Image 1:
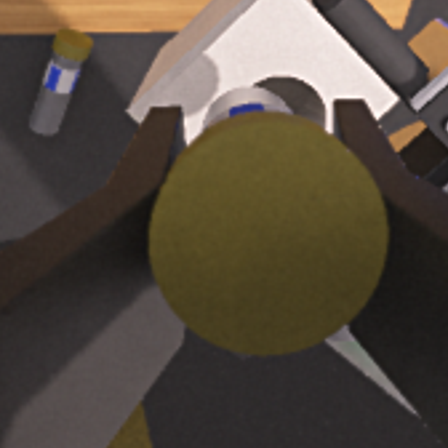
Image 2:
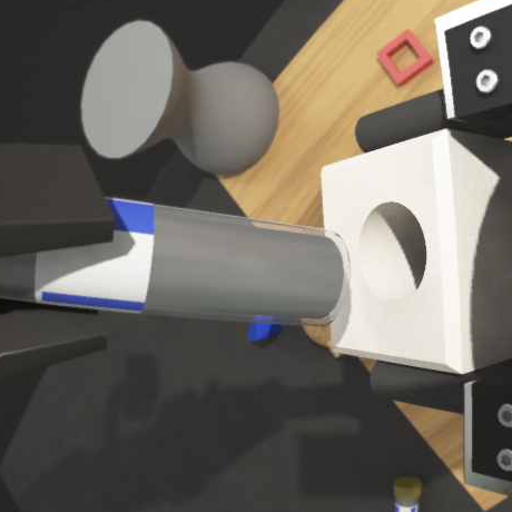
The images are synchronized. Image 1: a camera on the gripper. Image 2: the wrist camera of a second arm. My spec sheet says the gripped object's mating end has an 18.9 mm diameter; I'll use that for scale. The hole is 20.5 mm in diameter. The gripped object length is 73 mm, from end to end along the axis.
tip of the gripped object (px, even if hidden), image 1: [248, 132]
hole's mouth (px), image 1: [281, 120]
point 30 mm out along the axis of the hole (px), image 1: [290, 174]
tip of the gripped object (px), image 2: [329, 278]
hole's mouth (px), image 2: [390, 252]
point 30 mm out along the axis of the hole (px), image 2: [254, 260]
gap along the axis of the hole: 11.0 mm
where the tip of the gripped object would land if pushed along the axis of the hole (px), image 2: [372, 274]
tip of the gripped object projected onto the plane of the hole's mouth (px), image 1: [248, 115]

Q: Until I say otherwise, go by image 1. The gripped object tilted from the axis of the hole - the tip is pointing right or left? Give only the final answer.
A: left

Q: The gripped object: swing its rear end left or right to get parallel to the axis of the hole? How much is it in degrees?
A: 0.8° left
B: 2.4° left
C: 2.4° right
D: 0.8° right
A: B

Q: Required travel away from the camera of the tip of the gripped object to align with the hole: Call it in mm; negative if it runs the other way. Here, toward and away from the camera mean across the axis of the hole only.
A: 1.9

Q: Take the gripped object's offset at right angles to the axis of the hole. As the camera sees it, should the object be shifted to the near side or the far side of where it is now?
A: the far side

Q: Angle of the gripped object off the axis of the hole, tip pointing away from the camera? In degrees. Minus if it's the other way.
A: 11.5

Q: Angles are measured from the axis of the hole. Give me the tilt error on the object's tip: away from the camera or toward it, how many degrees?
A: Away from the camera, 11.5°
